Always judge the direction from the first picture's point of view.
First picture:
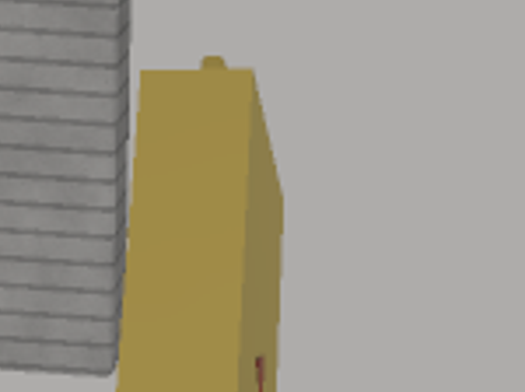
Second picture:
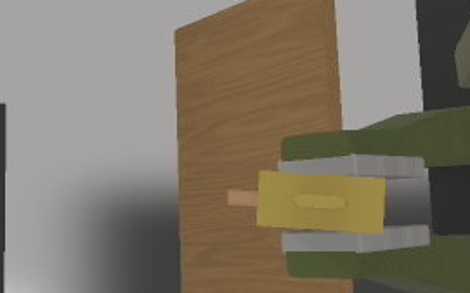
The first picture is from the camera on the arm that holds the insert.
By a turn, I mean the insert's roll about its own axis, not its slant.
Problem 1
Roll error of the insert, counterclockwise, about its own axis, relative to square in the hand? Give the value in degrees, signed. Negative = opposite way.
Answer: 6
